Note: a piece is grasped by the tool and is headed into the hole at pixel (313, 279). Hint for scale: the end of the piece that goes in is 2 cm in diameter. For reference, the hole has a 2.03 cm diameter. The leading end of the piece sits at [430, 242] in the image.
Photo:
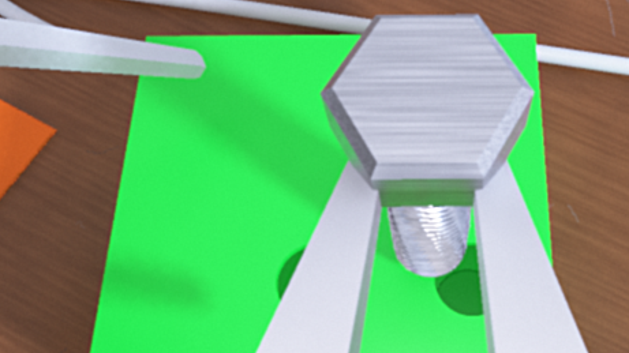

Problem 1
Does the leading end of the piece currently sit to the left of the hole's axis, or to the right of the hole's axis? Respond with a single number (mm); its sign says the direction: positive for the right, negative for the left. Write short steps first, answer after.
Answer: Bottom at [430, 242], hole at [313, 279]
Gap along the axis ≈ 4.8 mm
Pushed straight in, it lands at [430, 248]
Its miss has a component of 121.5 px to the right
Scale that way ≈ 3.71 px/mm
Offset = 121.5 / 3.71 = 32.7 mm
Answer: 32.7

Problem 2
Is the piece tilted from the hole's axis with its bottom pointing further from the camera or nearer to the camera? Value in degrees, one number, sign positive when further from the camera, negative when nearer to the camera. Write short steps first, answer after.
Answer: Bottom at [430, 242]
50 mm back along its center line: [428, 170]
If it were straight, that would be at [428, 170]
The difference has a component of 0.0 px nearer to the camera
At about 4.45 px/mm, that's 0.0 / 4.45 = 0.0 mm
Its tail end leans asin(0.0 / 50) = 0° that way
Answer: 0

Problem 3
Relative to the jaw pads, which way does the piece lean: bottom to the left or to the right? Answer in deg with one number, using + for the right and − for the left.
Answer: 0

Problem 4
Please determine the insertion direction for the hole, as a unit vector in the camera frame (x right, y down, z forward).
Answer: [0.00, 0.42, 0.91]

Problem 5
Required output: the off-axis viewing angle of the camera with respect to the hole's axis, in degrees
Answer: 17

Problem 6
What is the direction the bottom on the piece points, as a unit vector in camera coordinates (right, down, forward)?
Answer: [0.00, 0.42, 0.91]

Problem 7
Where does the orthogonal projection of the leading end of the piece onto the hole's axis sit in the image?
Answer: [310, 275]

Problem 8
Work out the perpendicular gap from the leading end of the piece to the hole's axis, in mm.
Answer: 32.7
